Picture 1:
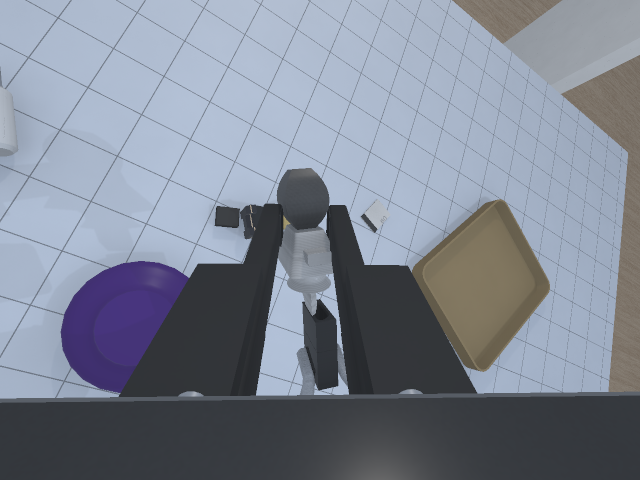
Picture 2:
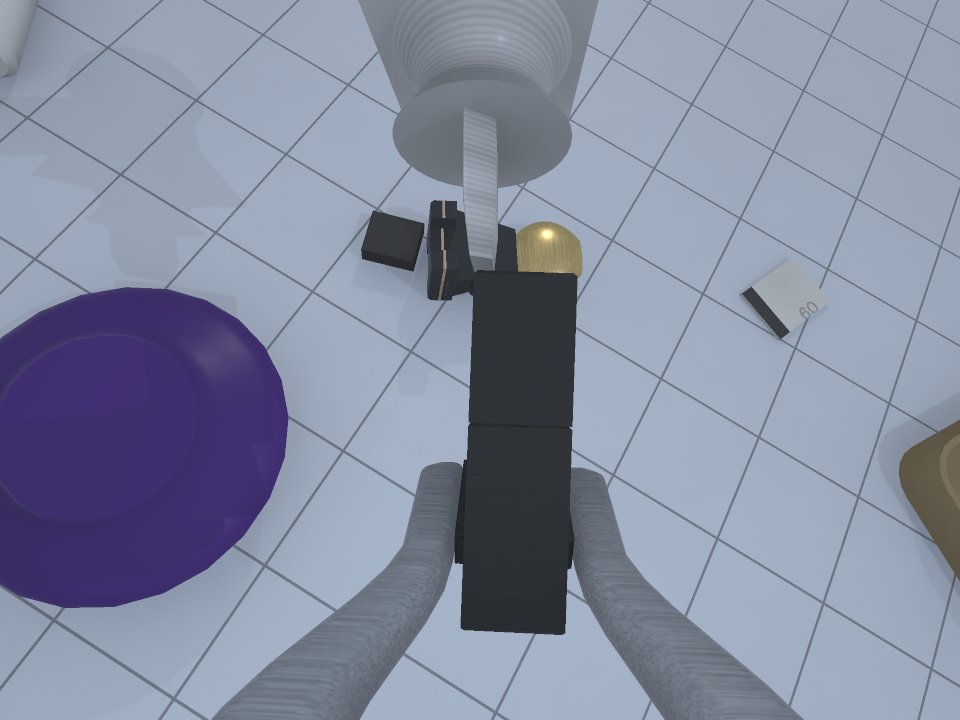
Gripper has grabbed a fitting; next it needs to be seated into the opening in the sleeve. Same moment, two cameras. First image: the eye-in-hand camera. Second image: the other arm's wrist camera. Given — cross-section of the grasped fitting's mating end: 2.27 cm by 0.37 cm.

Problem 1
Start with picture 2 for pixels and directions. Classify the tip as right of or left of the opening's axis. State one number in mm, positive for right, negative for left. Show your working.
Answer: Tip at (483, 267), opening at (520, 290)
Gap along the axis ≈ 2.3 mm
Pushed straight in, it lands at (482, 285)
Its miss has a component of 37.9 px left
Scale that way ≈ 7.48 px/mm
Offset = 37.9 / 7.48 = 5.1 mm
Answer: -5.1
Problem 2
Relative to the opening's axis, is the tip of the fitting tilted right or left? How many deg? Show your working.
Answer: Tip at (483, 267)
30 mm back along its center line: (482, 41)
If it were straight, that would be at (491, 42)
The difference has a component of 9.1 px left
At about 7.55 px/mm, that's 9.1 / 7.55 = 1.2 mm
Its tail end leans asin(1.2 / 30) = 2° that way, so its tip points right
Answer: right, 2°
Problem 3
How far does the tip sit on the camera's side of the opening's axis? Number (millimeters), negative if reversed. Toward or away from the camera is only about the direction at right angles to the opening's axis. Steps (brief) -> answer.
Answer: Picture 2: tip at (483, 267), opening at (520, 290)
Picture 1: tip at (310, 309), opening at (318, 309)
Let g be the gap along the axis, d the offset away from picture 2's camera, and s the offset to the right in picture 2
s ≈ -5.1 mm
In picture 2 it looks 2.8 mm out along the axis: 0.99 g - 0.14 d = 2.8
In picture 1 it looks 0.3 mm out along the axis: 0.92 g + 0.38 d + 0.1 s = 0.3
Solving: g = 2.3 mm, d = -3.5 mm
Answer: +3.5
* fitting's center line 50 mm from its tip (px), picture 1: (303, 219)
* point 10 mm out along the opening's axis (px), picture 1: (317, 292)
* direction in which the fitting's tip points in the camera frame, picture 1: [0.07, 0.98, 0.21]
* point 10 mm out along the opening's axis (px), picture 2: (522, 218)
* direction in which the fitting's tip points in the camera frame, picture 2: [0.00, 1.00, -0.03]
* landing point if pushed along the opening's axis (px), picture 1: (311, 313)
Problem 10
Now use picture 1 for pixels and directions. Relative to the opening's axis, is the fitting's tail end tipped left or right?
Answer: left
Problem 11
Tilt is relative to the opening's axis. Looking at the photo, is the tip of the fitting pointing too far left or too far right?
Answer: It's pointing too far right.
